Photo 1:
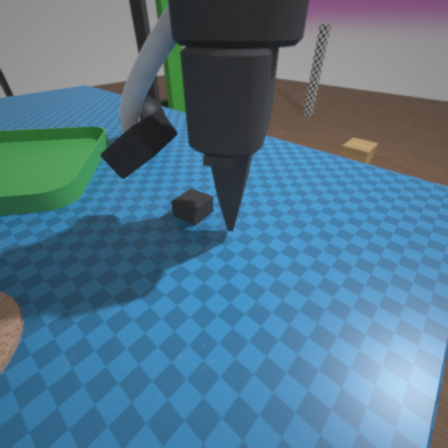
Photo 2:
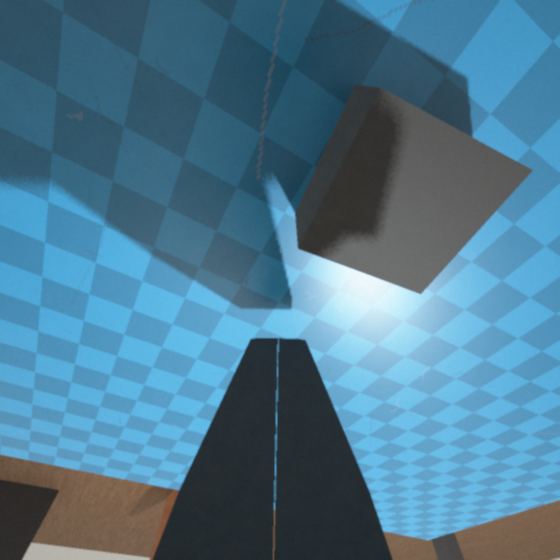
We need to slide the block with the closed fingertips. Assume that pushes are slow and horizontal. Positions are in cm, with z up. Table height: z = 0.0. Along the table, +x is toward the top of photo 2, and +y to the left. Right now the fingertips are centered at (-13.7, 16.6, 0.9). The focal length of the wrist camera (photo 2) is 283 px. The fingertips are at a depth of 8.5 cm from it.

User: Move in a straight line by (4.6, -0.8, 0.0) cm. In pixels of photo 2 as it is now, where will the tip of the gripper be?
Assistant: (317, 188)

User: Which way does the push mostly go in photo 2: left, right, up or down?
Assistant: up

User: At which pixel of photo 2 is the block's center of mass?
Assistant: (389, 196)

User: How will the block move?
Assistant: It slides, and turns clockwise by about 30° (seen from above).
